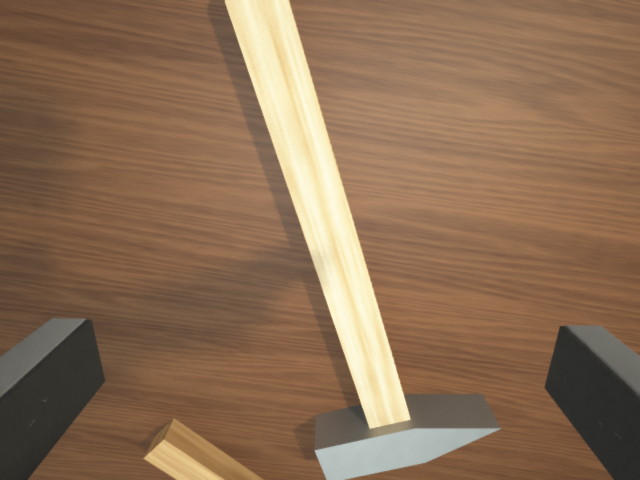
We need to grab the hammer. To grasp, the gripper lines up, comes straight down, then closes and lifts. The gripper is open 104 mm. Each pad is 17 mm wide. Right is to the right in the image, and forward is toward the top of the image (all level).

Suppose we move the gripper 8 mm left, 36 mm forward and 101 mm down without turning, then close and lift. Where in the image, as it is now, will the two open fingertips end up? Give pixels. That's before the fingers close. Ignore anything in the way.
[190, 144] and [425, 146]

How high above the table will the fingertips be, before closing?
27 mm

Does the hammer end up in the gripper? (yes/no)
no
